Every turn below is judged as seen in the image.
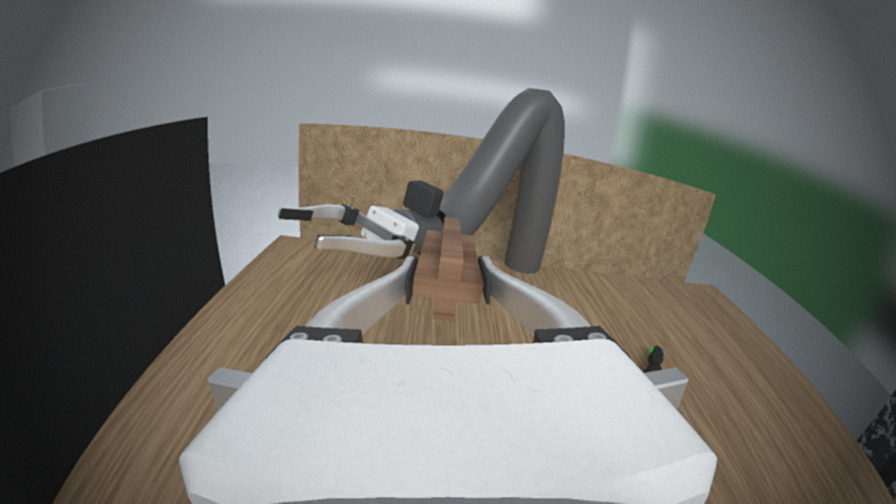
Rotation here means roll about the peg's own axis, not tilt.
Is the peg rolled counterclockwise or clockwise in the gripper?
Clockwise
